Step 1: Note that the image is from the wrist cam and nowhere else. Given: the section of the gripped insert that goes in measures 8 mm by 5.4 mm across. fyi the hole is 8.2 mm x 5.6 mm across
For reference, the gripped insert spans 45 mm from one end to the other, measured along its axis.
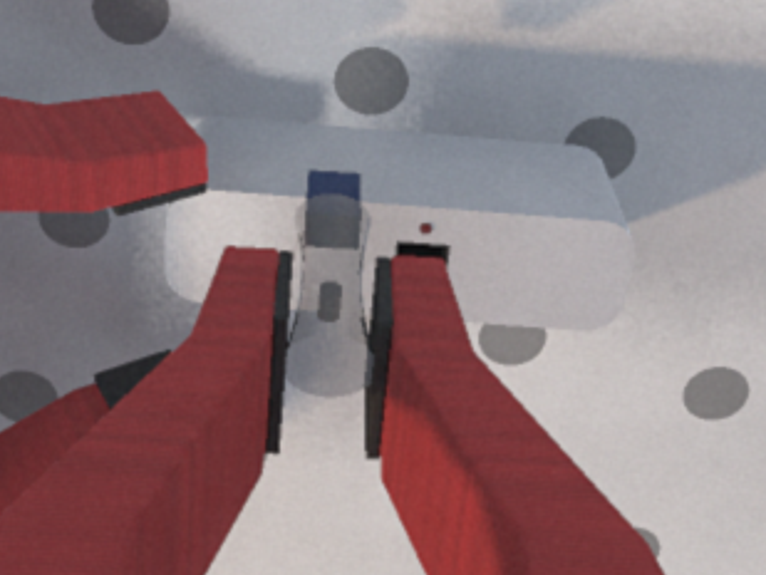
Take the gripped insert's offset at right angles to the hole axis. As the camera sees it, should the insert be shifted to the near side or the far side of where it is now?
the far side

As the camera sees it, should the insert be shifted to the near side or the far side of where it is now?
the far side

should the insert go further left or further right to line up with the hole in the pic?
further right

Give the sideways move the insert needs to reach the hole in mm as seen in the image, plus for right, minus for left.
+13 mm

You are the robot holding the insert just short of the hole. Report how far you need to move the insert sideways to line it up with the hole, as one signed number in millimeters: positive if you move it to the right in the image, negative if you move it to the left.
+13 mm

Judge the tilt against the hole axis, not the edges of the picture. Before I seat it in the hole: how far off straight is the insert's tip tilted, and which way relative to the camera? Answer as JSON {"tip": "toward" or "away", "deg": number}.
{"tip": "away", "deg": 2}

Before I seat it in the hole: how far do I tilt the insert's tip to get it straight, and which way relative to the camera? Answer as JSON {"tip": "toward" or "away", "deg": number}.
{"tip": "toward", "deg": 2}

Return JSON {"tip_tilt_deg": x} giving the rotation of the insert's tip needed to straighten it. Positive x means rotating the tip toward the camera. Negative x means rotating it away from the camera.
{"tip_tilt_deg": 2}
